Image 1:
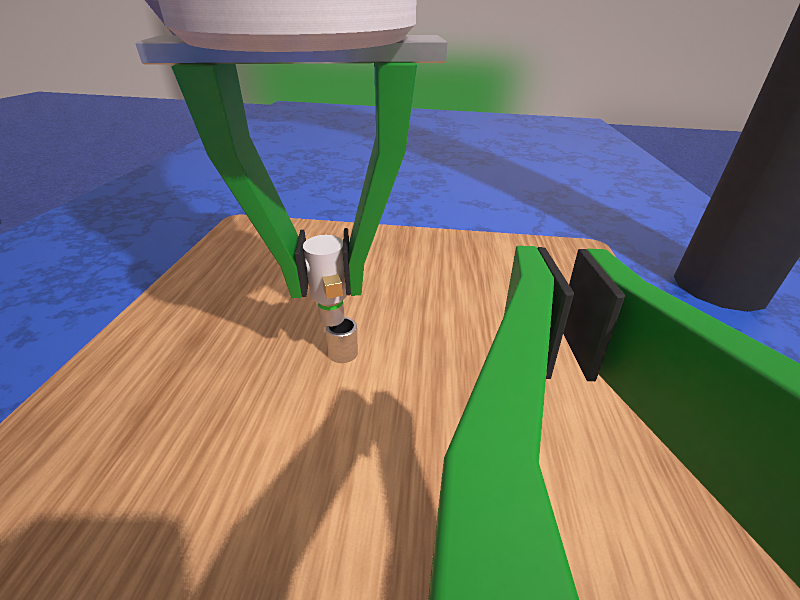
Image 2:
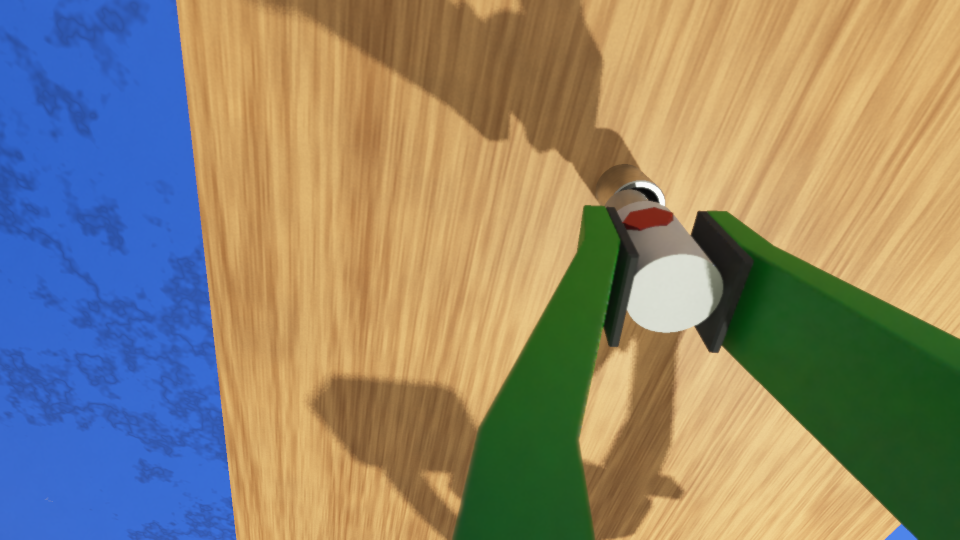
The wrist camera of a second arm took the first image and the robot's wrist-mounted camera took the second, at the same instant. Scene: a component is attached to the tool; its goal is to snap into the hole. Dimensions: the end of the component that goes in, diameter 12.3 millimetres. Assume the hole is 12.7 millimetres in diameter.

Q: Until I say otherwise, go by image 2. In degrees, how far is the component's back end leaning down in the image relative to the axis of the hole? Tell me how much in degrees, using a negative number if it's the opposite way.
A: 3

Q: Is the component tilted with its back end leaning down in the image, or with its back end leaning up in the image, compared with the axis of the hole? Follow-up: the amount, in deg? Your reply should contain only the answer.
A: Down, 3 degrees

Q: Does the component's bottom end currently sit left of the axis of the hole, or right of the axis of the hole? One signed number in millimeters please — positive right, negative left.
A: -4.2

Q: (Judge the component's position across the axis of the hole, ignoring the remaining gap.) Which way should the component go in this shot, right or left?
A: It should go right.

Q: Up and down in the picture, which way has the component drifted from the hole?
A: Up

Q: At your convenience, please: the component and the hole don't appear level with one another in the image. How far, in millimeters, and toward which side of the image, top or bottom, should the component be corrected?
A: Toward the bottom, 0.8 mm
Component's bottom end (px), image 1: (332, 318)
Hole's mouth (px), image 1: (341, 325)
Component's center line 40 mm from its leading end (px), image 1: (323, 248)
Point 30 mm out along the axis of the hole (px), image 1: (338, 274)
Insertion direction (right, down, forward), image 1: [-0.03, 0.81, 0.58]
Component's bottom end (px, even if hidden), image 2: (625, 210)
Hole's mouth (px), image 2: (636, 208)
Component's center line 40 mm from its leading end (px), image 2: (669, 289)
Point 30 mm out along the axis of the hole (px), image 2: (674, 254)
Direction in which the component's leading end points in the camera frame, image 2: [0.07, -0.51, 0.86]
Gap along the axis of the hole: 4.0 mm
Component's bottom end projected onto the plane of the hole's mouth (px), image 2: (622, 205)
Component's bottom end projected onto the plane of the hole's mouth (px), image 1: (332, 324)

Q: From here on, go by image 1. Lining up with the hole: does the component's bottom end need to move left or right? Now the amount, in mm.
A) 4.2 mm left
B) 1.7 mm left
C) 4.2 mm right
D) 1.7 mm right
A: C

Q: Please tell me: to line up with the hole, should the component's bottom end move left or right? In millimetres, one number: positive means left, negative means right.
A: -4.2
